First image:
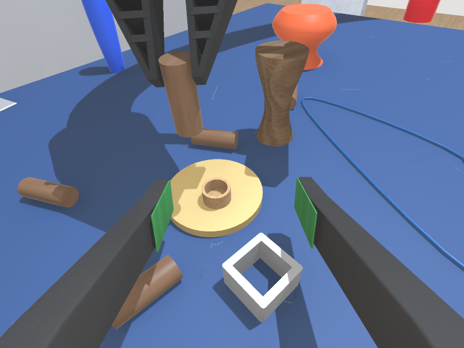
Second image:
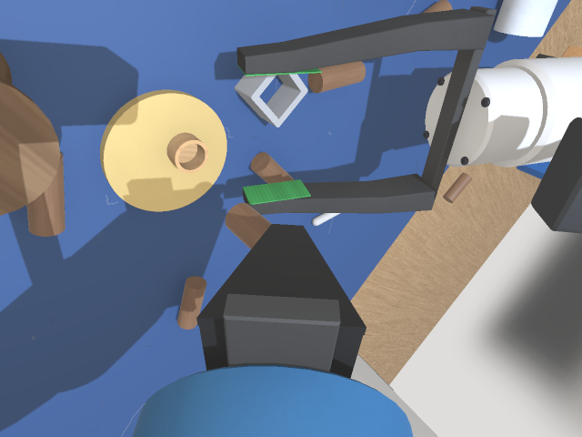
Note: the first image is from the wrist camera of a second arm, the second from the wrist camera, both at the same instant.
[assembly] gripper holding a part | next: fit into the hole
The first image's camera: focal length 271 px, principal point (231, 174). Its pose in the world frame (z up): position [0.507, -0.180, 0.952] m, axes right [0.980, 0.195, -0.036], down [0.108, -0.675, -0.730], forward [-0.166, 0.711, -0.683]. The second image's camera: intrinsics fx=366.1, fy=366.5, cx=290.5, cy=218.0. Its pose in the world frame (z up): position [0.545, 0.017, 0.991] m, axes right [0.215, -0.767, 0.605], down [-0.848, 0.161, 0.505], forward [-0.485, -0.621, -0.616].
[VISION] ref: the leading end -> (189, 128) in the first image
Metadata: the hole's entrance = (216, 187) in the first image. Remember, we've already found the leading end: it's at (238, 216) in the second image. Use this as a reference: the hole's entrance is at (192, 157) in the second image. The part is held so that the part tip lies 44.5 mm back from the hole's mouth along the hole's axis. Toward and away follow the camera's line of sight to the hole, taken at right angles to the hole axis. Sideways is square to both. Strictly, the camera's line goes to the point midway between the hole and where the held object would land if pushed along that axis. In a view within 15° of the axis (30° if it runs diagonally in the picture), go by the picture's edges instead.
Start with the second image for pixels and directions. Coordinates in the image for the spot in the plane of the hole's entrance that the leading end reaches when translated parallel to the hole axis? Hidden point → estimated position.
(195, 174)
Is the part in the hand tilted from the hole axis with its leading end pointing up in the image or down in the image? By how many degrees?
down, 2°
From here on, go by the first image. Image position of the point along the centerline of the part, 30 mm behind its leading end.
(178, 73)
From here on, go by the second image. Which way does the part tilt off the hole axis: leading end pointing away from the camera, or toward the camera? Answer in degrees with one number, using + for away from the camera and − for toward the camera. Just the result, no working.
-3
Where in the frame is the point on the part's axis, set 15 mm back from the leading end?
(258, 233)
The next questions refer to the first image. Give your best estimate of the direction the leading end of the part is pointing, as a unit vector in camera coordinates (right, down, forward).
[0.05, 0.69, 0.73]
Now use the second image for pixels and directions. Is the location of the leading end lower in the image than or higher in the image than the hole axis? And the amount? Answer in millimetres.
lower, 5.6 mm
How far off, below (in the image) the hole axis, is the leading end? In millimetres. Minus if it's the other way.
5.6
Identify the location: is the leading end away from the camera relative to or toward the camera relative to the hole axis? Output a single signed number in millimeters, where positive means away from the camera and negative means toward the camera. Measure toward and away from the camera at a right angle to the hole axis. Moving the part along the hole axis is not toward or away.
8.7
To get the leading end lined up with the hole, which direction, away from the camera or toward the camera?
toward
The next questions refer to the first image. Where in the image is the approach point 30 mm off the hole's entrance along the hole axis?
(211, 149)
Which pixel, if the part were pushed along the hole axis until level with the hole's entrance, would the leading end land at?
(199, 188)
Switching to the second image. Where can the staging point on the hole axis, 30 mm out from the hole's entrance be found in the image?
(220, 183)
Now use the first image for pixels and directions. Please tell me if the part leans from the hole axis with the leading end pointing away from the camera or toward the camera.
away
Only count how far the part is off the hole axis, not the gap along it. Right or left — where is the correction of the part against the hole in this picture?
Right
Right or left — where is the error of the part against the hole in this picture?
Left
